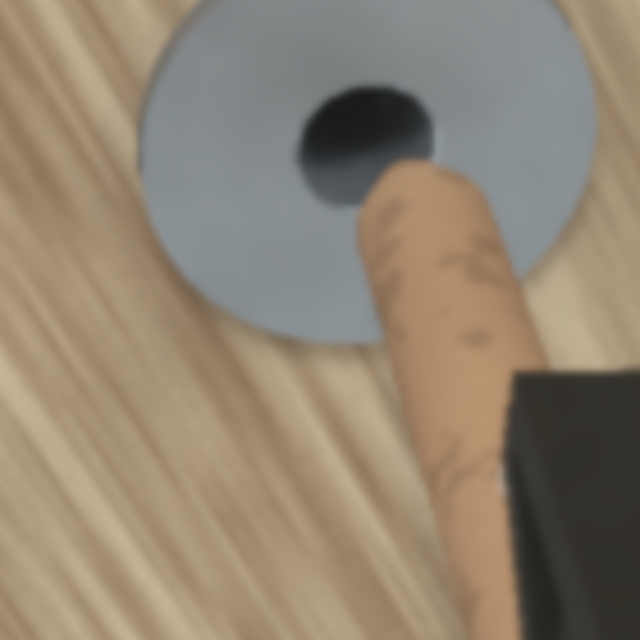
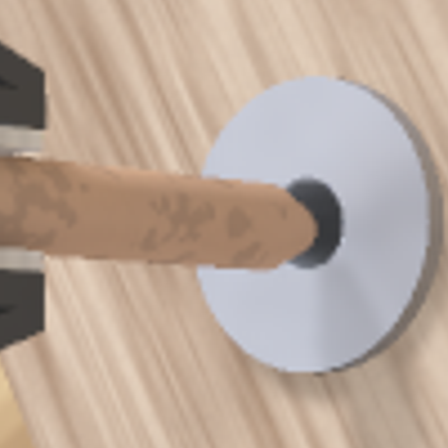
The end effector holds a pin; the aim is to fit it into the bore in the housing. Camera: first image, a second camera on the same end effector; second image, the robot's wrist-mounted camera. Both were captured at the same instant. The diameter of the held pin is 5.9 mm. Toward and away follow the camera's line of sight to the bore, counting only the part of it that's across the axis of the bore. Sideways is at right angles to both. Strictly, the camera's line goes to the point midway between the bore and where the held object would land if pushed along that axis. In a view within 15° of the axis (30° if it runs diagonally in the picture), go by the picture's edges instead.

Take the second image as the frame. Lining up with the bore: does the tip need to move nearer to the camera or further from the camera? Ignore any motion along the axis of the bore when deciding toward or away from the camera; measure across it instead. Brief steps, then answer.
The second image: tip at (298, 230), bore at (305, 224)
The first image: tip at (411, 189), bore at (367, 149)
Let g be the gap along the axis, d the offset away from the second image's camera, and s the offset downward in the second image
s ≈ 0.4 mm
In the second image it looks 0.5 mm out along the axis: 0.61 g + 0.79 d = 0.5
In the first image it looks 2.3 mm out along the axis: 0.49 g - 0.39 d + 0.78 s = 2.3
Solving: g = 2.8 mm, d = -1.5 mm
Answer: further
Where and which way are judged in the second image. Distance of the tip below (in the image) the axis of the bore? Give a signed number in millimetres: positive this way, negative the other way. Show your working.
Tip at (298, 230), bore at (305, 224)
Gap along the axis ≈ 2.8 mm
Pushed straight in, it lands at (323, 231)
Its miss has a component of 5.9 px toward the bottom of the picture
Scale that way ≈ 14.52 px/mm
Offset = 5.9 / 14.52 = 0.4 mm
Answer: 0.4
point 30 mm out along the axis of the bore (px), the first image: (499, 534)
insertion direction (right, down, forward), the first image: [-0.01, -0.54, 0.84]
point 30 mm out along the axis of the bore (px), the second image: (2, 200)
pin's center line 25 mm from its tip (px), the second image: (39, 207)
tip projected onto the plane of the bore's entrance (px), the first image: (400, 159)
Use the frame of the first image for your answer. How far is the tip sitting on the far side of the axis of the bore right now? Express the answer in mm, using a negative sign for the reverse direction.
1.1
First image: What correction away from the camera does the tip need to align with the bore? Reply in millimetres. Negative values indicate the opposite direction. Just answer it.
-1.1
